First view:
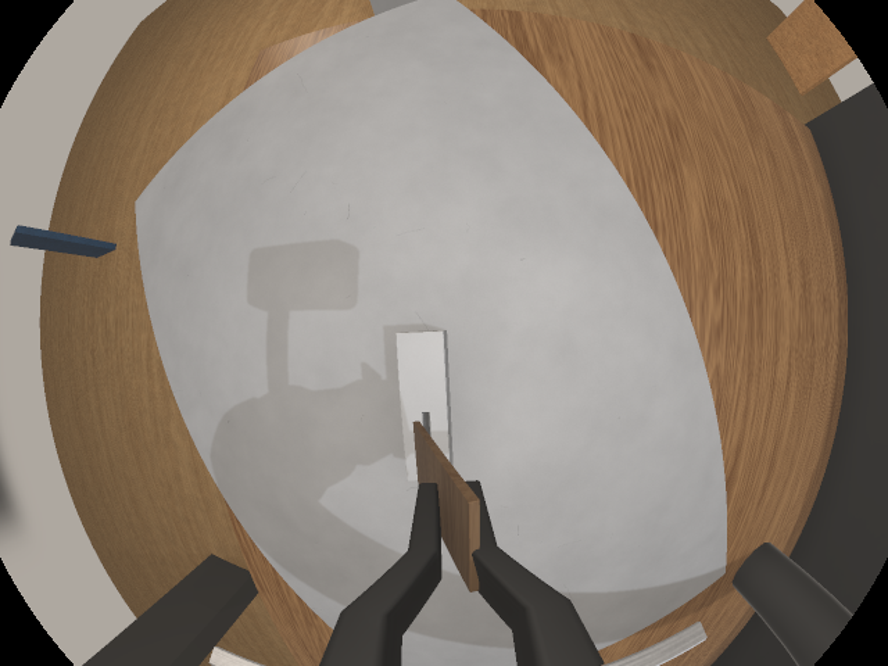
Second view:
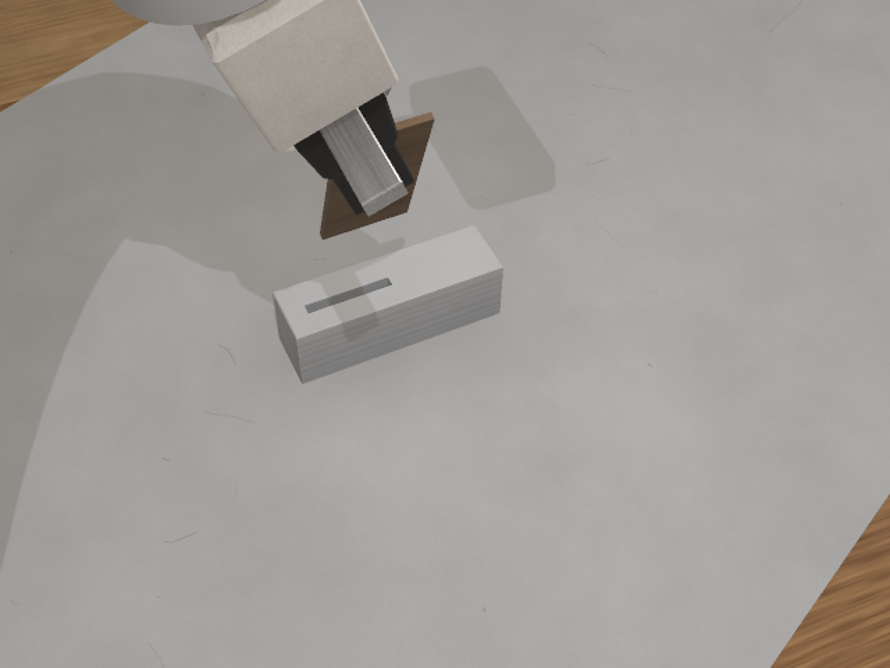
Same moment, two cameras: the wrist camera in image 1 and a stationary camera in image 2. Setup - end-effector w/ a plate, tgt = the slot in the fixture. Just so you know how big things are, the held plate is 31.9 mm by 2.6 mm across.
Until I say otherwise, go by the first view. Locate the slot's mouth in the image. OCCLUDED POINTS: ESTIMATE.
x=427, y=441
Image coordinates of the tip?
x=418, y=456
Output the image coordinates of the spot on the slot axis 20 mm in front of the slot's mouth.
x=422, y=456
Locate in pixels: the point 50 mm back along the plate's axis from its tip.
x=456, y=522
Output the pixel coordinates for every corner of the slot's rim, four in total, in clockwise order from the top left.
x=422, y=412, x=429, y=412, x=433, y=469, x=426, y=469
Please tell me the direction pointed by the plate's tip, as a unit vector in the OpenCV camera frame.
[-0.28, -0.02, 0.96]
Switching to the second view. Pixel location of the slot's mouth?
x=348, y=295
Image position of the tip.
x=363, y=223
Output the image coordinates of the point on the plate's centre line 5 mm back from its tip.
x=365, y=216
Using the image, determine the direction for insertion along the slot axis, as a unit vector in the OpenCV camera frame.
[-0.01, 0.64, 0.77]
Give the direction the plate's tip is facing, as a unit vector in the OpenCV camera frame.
[-0.16, 0.35, 0.92]
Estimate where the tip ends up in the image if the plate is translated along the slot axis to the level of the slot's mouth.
x=367, y=290
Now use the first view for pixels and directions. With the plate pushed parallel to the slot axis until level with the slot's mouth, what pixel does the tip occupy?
x=428, y=429
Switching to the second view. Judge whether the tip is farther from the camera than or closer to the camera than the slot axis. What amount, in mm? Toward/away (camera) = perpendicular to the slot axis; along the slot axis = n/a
Farther, 1.5 mm
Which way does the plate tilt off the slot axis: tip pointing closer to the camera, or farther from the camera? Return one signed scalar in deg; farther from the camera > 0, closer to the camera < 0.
20
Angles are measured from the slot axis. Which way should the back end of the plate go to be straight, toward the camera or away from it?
Away from the camera, by 20°.
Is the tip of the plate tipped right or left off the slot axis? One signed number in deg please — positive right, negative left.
-7
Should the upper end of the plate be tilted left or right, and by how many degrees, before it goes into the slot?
Left, 7 degrees
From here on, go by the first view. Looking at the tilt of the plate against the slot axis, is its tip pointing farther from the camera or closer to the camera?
Farther
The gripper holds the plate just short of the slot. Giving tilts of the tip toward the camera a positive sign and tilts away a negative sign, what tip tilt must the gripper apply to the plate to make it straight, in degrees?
+8°
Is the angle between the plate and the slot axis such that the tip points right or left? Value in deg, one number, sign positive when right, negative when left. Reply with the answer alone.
-19
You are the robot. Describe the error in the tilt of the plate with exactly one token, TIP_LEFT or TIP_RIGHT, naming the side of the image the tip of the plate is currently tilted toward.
TIP_LEFT
